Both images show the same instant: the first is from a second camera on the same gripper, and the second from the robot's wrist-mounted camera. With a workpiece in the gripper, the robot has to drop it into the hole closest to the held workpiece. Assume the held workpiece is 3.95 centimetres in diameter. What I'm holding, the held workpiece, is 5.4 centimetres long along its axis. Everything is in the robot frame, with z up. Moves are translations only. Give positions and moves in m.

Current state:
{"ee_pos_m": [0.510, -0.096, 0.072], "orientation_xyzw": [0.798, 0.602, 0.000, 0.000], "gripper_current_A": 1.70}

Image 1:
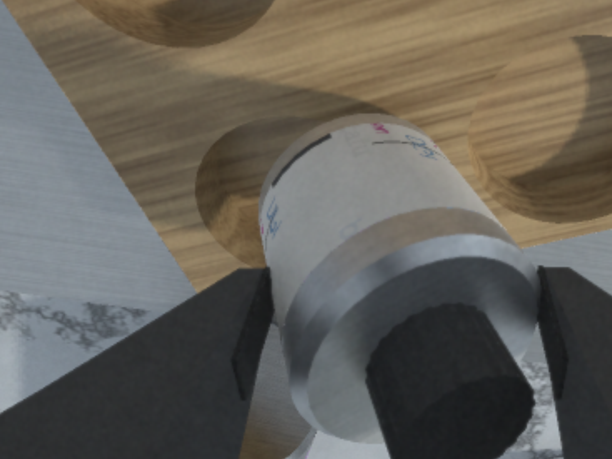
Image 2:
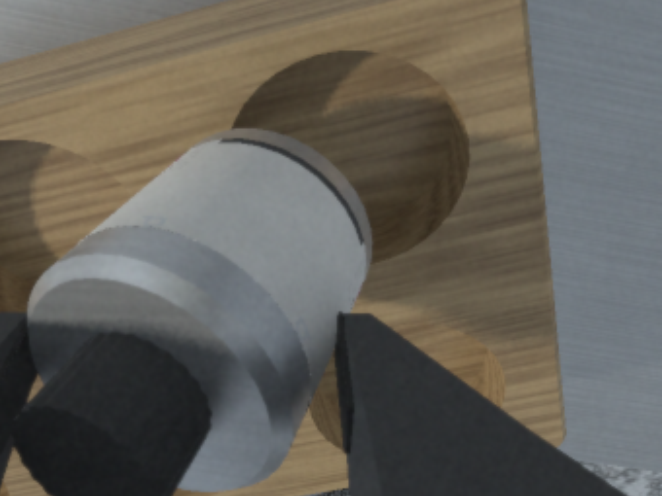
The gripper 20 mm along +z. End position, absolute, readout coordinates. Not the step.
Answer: [0.510, -0.096, 0.092]
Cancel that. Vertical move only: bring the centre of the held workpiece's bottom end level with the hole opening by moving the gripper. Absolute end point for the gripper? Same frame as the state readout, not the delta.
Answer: [0.510, -0.096, 0.065]
